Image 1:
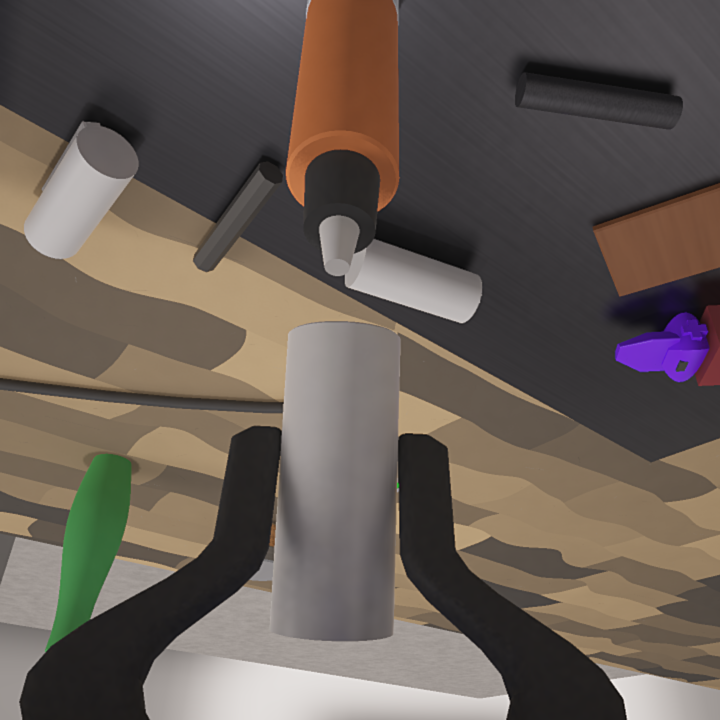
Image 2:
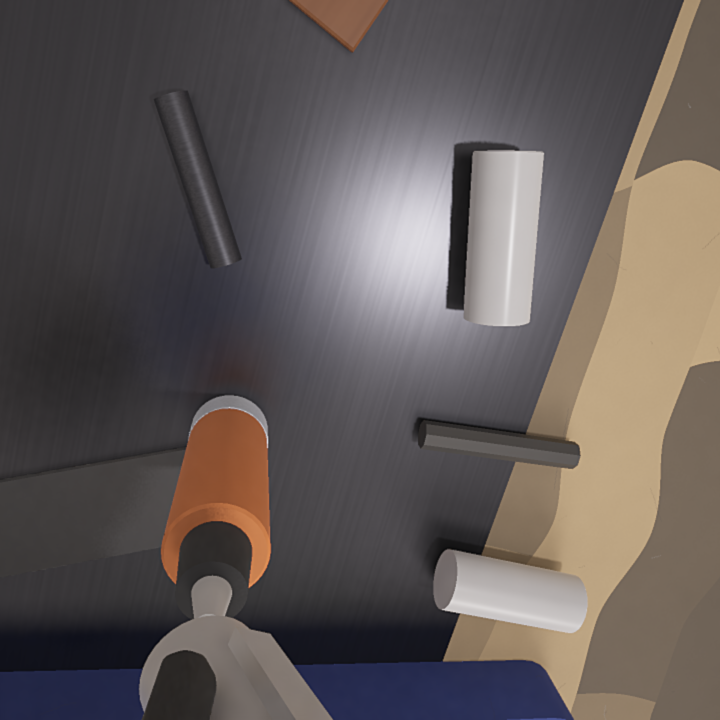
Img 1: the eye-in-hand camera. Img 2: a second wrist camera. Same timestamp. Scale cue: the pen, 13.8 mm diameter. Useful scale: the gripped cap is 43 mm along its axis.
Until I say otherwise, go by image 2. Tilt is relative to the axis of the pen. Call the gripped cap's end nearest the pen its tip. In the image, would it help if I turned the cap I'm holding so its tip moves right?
Yes
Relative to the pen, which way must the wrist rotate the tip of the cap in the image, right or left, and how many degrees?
Right, 18 degrees
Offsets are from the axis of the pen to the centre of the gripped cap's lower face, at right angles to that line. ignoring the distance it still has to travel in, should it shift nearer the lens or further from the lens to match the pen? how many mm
further from the lens, 2.0 mm
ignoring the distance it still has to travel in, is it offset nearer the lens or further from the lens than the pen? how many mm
nearer the lens, 2.0 mm
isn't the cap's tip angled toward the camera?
no
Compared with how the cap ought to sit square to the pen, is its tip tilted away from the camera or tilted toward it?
Away from the camera
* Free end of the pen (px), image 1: (337, 267)
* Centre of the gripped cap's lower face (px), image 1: (344, 336)
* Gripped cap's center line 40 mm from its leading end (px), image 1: (332, 610)
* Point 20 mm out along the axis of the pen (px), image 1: (330, 368)
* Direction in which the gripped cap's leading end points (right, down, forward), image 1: [0.04, -0.97, 0.23]
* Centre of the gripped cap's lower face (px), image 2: (202, 673)
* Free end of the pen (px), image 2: (208, 624)
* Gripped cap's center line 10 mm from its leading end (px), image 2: (222, 714)
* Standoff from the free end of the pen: 13.4 mm
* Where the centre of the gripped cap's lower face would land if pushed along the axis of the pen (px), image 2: (208, 614)
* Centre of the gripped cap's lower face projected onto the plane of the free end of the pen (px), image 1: (347, 271)
